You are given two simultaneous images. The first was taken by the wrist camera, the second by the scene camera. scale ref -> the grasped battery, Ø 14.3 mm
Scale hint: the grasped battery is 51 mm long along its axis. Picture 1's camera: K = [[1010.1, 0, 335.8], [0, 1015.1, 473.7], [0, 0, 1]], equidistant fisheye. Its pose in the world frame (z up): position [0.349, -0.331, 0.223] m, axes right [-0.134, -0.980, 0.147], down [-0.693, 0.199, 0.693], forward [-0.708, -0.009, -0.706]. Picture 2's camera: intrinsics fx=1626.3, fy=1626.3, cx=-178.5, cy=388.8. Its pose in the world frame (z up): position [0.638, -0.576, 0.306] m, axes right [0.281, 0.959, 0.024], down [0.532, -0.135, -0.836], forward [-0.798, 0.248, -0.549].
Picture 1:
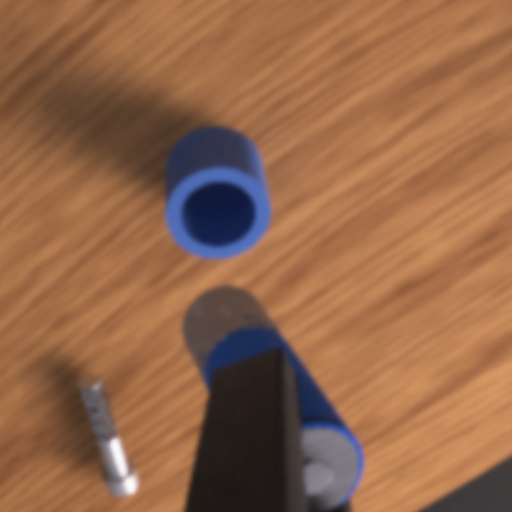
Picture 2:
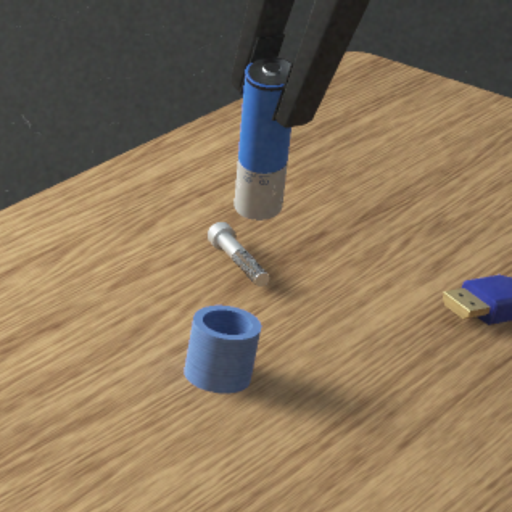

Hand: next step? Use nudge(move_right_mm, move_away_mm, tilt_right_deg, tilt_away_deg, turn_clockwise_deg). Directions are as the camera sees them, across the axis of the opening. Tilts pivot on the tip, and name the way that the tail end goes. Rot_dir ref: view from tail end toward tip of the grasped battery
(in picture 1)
nudge(1.2, 3.5, -10, 12, 0)
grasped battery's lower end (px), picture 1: (223,324)
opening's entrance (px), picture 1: (218,214)
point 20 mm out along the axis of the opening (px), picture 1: (224,266)
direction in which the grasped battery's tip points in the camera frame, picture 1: [-0.32, -0.50, 0.81]
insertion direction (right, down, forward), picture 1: [-0.15, -0.69, 0.71]
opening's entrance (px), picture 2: (227,322)
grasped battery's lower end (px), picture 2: (258,205)
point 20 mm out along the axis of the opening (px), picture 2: (237,267)
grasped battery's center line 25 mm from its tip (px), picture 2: (264,141)
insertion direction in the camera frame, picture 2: [-0.02, 0.84, 0.55]
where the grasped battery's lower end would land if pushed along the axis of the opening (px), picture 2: (235,327)
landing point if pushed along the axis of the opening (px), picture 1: (210,200)
